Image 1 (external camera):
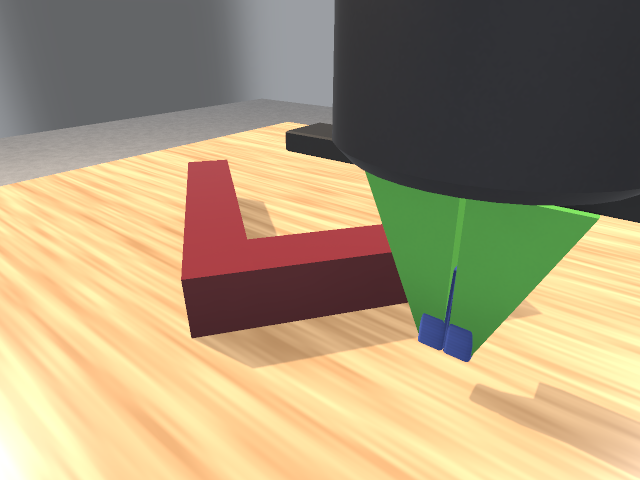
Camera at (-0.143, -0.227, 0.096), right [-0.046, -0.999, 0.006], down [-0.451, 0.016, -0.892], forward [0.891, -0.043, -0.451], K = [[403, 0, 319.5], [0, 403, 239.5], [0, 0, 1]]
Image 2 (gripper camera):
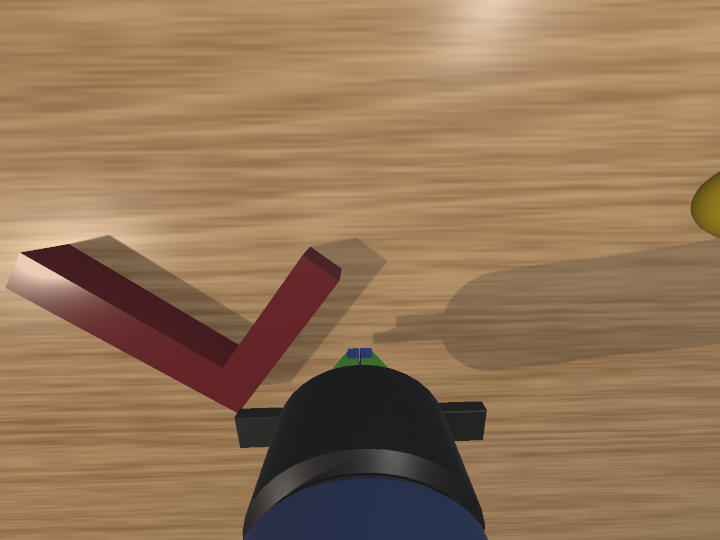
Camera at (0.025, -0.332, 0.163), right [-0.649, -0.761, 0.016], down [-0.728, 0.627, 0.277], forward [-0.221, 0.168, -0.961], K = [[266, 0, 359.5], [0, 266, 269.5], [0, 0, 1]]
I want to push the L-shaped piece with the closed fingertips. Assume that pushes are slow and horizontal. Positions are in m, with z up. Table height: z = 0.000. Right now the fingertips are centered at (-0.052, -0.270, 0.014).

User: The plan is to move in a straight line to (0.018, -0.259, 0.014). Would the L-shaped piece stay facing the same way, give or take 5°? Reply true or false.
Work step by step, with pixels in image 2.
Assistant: The push goes from (359, 353) to (268, 285).
In image 2, it goes mostly left.
The center of mass is at (203, 325).
The push's line passes above the center of mass.
Pushing left, above the center of mass, turns it counterclockwise.
Answer: false

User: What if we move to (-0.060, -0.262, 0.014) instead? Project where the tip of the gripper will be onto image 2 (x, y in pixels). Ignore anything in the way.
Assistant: (358, 368)
